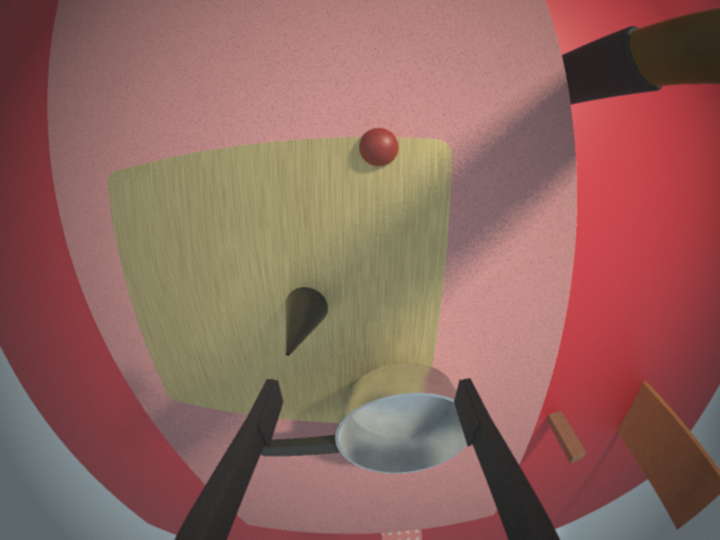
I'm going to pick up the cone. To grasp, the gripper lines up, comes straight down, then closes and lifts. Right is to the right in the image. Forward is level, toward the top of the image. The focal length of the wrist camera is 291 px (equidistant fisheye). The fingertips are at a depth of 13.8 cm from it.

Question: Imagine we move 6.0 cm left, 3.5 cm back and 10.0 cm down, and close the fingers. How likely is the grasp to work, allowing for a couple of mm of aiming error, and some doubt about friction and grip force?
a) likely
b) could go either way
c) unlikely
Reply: a

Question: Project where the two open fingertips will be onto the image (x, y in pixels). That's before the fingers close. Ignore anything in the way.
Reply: (251, 337) and (351, 340)

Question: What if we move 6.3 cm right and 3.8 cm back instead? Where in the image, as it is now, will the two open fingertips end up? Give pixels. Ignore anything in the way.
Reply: (397, 438) and (533, 421)

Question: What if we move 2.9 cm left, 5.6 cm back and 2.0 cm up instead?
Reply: (244, 468) and (394, 480)

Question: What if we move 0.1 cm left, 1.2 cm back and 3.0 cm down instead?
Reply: (293, 371) and (439, 371)

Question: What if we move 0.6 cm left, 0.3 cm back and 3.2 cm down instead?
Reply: (285, 358) and (433, 359)

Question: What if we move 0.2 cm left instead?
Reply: (278, 390) and (452, 390)

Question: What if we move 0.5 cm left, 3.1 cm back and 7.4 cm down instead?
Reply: (303, 354) and (419, 354)

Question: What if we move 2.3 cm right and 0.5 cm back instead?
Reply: (325, 401) and (493, 394)

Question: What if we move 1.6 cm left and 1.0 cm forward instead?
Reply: (248, 374) and (428, 378)
